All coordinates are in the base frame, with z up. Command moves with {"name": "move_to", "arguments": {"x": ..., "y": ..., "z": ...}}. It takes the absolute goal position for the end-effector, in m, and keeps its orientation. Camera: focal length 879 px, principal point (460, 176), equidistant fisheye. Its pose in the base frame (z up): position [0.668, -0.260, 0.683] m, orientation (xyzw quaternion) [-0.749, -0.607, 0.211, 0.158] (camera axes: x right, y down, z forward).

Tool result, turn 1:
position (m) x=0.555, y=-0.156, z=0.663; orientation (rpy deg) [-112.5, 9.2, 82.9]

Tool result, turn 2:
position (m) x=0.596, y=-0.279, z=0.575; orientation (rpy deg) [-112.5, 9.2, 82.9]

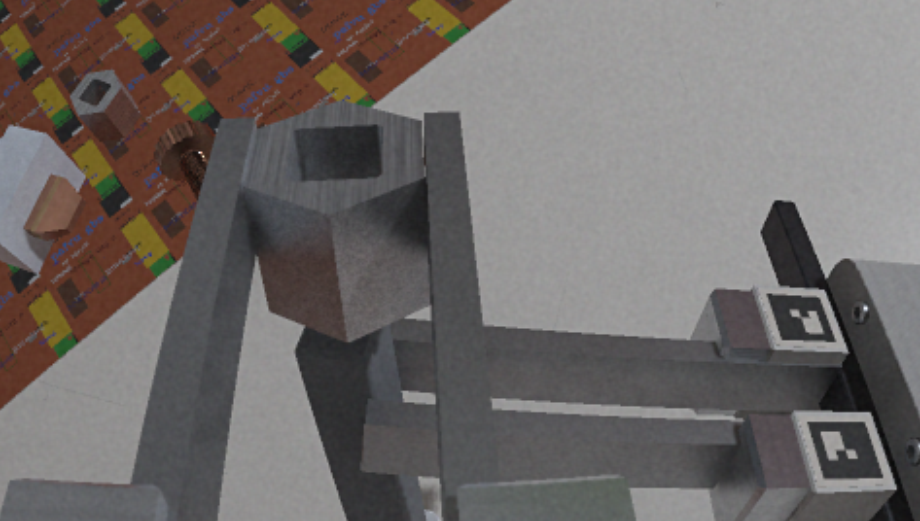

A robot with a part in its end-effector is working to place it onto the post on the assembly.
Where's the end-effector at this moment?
x=0.596, y=-0.279, z=0.575
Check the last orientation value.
[-112.5, 9.2, 82.9]
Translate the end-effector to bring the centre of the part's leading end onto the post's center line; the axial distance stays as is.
{"name": "move_to", "arguments": {"x": 0.597, "y": -0.282, "z": 0.576}}
